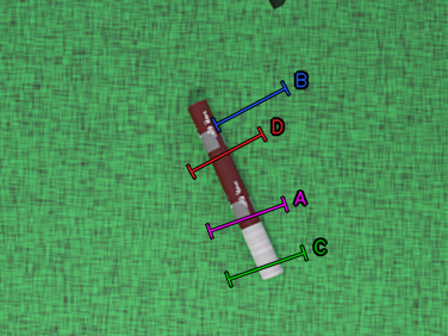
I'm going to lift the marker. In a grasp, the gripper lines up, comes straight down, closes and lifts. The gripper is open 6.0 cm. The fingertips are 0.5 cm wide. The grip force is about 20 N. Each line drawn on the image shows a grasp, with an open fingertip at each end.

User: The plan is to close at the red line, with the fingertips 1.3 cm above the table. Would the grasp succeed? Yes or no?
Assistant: No
